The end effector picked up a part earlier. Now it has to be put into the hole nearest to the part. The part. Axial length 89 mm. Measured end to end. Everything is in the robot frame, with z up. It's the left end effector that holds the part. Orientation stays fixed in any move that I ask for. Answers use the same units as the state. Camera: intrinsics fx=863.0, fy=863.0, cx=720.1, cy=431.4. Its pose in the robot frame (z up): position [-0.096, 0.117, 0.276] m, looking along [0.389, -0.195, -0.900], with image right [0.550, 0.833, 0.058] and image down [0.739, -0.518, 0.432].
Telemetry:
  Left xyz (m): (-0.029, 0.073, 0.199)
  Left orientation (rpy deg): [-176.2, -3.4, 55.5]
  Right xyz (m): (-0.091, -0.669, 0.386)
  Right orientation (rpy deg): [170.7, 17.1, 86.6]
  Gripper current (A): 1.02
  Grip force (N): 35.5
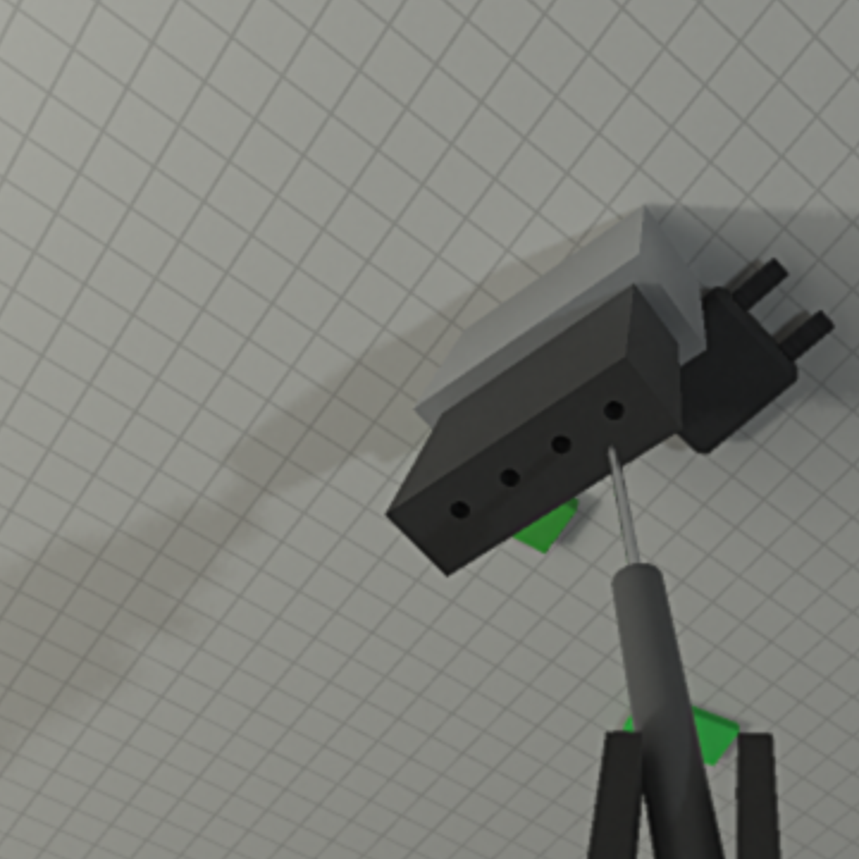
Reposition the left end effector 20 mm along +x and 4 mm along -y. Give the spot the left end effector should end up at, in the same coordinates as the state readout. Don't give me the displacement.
(-0.009, 0.069, 0.199)
